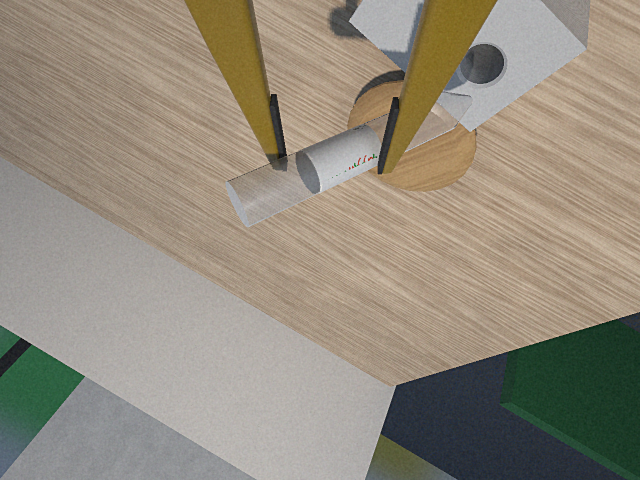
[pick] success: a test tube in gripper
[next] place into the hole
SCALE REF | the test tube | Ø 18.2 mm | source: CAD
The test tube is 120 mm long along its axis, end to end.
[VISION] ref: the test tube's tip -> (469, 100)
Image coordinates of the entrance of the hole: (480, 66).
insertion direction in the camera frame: [0.43, -0.71, 0.56]
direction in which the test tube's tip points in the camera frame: [0.84, -0.43, 0.34]
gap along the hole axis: 26 mm
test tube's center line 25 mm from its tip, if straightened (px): (457, 130)
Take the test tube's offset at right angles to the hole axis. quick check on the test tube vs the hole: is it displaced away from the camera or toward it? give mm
away from the camera, 4 mm
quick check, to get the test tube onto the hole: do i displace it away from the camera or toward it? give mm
toward the camera, 4 mm
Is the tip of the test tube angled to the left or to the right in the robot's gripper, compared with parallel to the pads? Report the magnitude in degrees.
54 degrees right
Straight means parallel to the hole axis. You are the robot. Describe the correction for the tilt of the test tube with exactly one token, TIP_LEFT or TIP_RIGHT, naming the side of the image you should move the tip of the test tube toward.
TIP_LEFT
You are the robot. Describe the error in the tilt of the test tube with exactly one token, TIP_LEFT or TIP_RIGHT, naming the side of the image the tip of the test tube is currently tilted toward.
TIP_RIGHT
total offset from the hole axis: 4 mm
